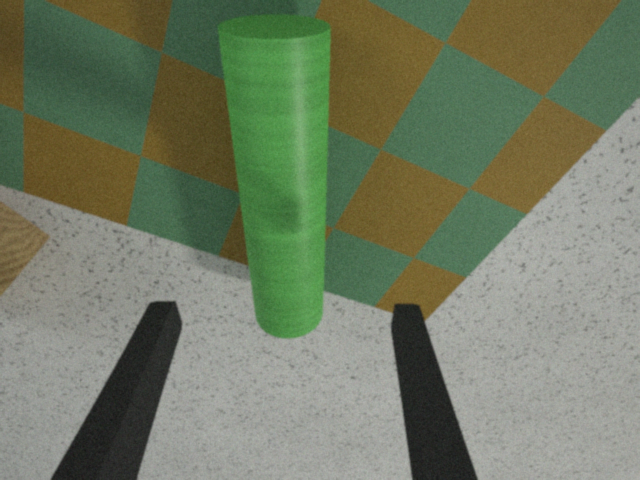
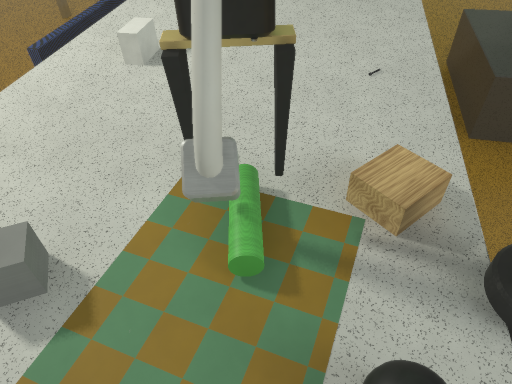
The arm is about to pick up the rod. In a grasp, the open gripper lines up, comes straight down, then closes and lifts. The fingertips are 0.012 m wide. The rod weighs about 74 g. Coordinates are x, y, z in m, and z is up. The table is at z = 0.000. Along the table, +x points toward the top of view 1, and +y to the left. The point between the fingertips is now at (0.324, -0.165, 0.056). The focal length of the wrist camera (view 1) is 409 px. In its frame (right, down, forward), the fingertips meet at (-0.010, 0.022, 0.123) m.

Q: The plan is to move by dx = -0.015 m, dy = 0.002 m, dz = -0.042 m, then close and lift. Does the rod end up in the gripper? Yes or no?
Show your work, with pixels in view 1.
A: Open fingertips: (211, 257) and (370, 258)
Their height above the table: 0.014 m
Way in: clear.
The fingers overlap it by 0.017 m from their tips.
Width at the pads: 0.029 m
Once gripped, the pads press on it head-on.
Weight: about 74 g
Center of mass: (283, 203), 0.027 m horizontally from the middle of where it's gripped
The pads can hold that.
Answer: Yes

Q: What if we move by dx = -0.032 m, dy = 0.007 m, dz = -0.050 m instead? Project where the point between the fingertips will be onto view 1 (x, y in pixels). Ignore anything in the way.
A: (281, 274)

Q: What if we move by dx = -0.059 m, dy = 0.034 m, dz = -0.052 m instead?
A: (229, 311)

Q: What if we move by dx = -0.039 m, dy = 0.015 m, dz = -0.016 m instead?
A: (255, 348)

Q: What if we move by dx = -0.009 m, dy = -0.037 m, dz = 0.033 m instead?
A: (426, 438)

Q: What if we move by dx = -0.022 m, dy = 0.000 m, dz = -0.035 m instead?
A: (295, 284)

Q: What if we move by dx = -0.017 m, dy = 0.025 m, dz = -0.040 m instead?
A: (233, 265)

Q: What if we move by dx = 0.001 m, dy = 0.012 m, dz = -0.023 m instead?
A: (255, 259)
